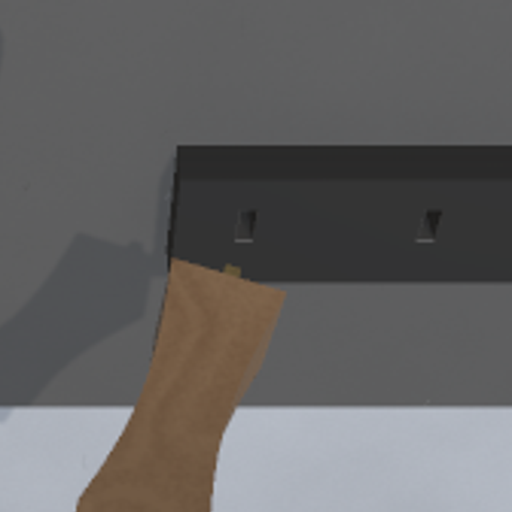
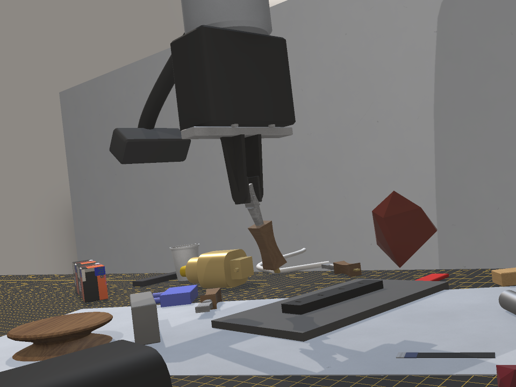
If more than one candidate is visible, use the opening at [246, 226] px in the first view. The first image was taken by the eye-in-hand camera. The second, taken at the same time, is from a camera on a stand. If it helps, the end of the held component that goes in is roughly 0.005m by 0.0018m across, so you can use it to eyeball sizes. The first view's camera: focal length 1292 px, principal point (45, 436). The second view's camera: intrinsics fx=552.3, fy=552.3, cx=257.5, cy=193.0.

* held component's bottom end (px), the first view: (229, 280)
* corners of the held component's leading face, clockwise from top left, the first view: (226, 263), (241, 268), (233, 296), (218, 292)
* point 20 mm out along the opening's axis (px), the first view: (261, 339)
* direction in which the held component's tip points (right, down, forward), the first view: [0.32, -0.77, 0.56]
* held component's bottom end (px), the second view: (277, 272)
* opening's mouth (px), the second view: (298, 301)
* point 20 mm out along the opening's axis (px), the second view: (295, 273)
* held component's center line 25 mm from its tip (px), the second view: (266, 241)
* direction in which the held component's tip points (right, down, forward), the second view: [0.34, 0.92, 0.21]
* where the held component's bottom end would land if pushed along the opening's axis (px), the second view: (281, 302)
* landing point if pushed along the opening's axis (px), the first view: (214, 154)
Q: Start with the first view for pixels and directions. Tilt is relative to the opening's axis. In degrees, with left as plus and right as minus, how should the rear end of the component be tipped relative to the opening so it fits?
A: -18.6°
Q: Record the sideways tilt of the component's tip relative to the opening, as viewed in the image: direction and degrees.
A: Right, 18.6°
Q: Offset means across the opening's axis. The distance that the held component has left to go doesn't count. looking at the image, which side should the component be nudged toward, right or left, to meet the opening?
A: right
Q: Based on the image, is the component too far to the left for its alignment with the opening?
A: Yes
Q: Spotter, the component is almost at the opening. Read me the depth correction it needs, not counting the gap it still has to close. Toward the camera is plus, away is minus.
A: -13.1 mm
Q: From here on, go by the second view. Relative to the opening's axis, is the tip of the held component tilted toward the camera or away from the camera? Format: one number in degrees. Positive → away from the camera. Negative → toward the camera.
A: 14.0
